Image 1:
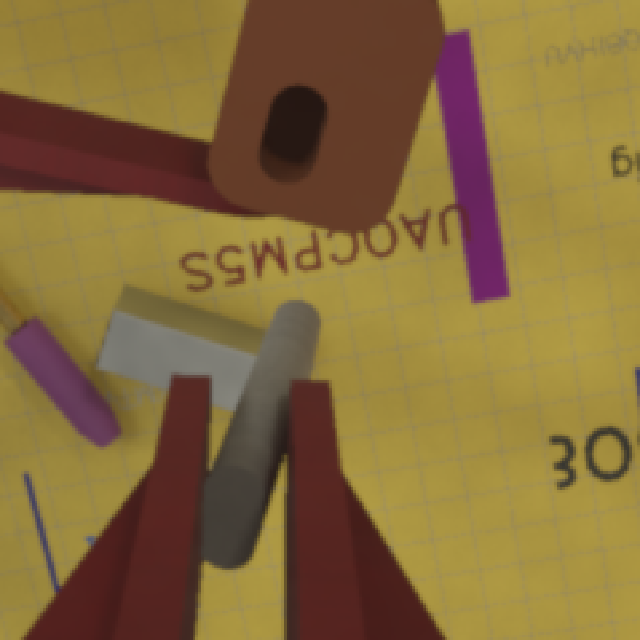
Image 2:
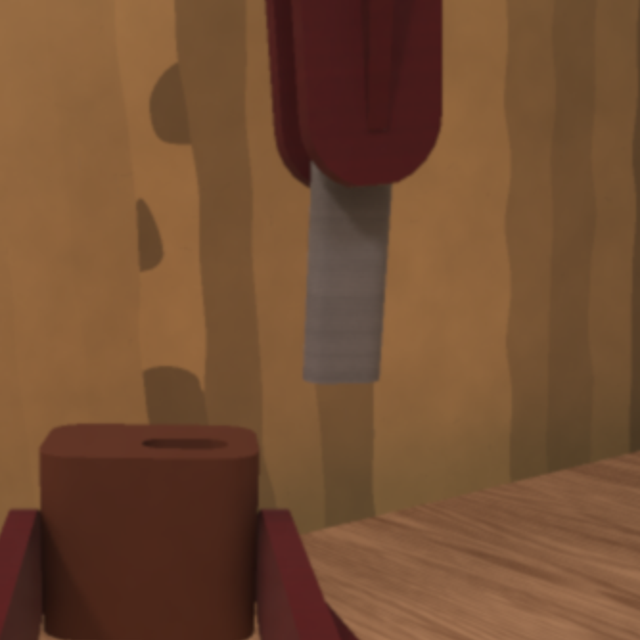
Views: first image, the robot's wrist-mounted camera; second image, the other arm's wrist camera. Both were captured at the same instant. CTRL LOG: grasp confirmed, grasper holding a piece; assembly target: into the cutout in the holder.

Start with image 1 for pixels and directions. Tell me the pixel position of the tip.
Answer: (293, 342)
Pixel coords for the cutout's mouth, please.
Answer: (292, 134)
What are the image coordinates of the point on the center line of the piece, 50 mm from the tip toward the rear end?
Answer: (237, 497)
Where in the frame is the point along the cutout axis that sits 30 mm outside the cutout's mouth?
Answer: (283, 198)
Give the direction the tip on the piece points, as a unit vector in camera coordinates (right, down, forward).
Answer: [0.15, -0.38, 0.91]
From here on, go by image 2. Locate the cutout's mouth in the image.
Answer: (184, 443)
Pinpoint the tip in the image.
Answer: (341, 378)
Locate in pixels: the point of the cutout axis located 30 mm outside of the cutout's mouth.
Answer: (187, 262)
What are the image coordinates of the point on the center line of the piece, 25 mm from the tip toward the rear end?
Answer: (349, 229)
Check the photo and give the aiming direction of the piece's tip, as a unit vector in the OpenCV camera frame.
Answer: [0.01, 0.94, 0.35]
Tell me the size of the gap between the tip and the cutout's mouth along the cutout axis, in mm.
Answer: 10 mm
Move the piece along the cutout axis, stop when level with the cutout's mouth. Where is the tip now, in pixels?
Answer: (338, 436)
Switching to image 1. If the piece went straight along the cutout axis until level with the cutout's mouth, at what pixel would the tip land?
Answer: (296, 316)
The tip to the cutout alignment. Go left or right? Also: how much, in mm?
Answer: left, 4 mm
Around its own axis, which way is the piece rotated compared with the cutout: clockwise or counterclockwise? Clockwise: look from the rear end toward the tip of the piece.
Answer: counterclockwise
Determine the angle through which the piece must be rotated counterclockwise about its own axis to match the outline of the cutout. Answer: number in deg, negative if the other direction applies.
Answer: -6
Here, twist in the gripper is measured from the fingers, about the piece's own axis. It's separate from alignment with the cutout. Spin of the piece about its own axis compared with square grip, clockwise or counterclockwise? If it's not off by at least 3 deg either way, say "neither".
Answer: clockwise
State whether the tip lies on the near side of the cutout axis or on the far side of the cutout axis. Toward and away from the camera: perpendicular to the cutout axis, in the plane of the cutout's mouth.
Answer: far side
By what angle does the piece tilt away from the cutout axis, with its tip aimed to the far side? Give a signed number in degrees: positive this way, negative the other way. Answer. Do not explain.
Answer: 1
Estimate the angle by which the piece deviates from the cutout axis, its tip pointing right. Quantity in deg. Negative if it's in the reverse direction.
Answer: 5
